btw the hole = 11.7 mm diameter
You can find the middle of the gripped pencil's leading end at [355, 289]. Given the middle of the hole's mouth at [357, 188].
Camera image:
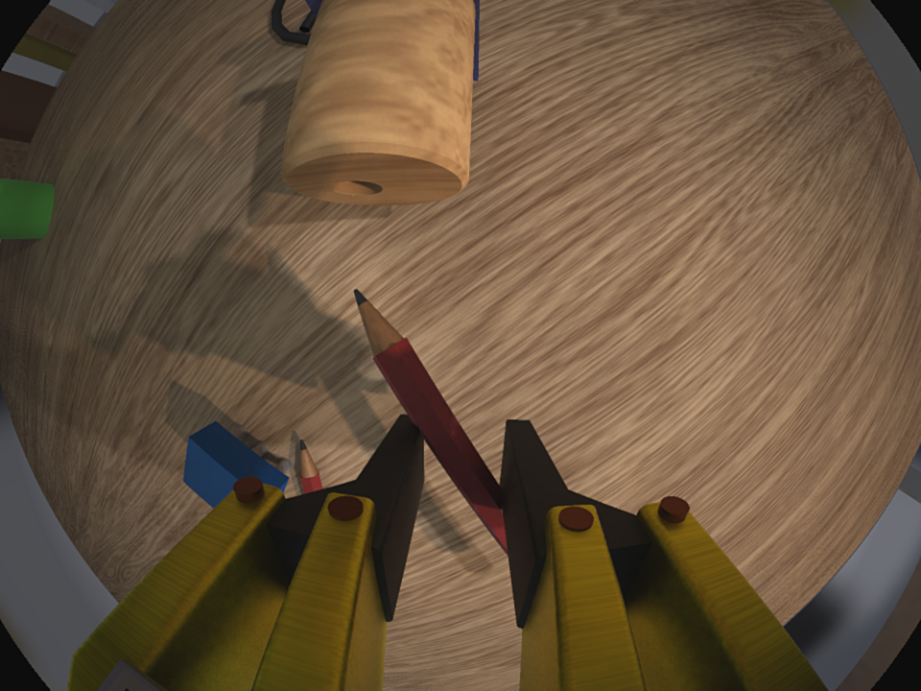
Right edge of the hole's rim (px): [382, 189]

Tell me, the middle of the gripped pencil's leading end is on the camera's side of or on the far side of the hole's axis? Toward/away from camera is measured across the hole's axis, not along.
Camera's side

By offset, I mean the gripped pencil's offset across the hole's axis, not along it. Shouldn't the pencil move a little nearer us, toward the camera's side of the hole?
No
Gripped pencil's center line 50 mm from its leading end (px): [476, 483]
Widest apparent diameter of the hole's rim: 51 px
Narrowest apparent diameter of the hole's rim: 14 px
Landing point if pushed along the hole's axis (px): [360, 183]
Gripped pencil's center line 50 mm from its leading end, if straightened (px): [364, 495]
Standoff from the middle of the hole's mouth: 23 mm
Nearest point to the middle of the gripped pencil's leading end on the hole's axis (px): [351, 289]
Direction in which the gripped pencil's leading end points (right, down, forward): [-0.51, -0.86, -0.08]
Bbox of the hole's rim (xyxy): [331, 181, 382, 195]

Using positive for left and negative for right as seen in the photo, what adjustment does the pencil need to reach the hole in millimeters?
+1 mm
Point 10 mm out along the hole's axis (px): [354, 231]
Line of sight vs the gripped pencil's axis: 77.2 degrees

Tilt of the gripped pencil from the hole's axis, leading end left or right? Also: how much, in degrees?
Left, 29.7 degrees
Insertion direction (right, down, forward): [0.04, -0.98, -0.17]

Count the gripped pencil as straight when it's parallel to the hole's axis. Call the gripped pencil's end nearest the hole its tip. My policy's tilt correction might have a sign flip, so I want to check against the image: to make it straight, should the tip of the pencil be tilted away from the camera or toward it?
The tip should be tilted toward the camera.
